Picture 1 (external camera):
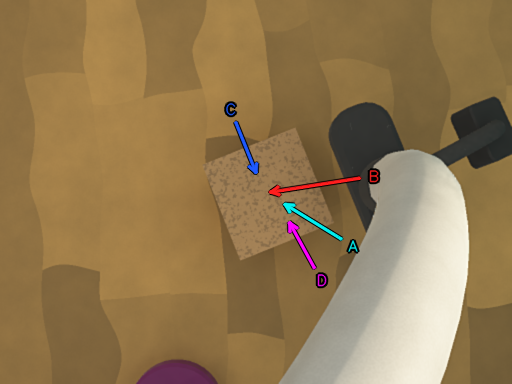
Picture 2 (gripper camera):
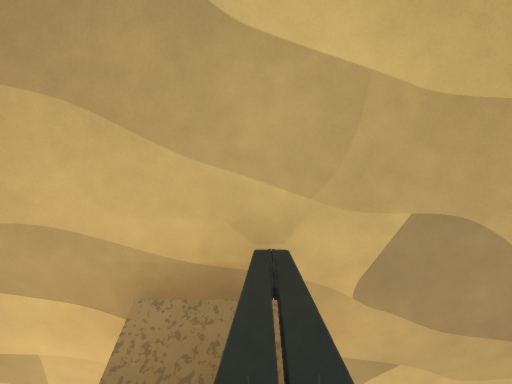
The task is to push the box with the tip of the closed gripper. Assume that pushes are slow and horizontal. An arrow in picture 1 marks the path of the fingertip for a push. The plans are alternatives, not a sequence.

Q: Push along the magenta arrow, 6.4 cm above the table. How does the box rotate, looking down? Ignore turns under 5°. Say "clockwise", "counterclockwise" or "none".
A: none

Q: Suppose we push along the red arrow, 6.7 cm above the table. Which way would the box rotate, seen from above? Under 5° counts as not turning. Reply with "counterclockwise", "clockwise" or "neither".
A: neither
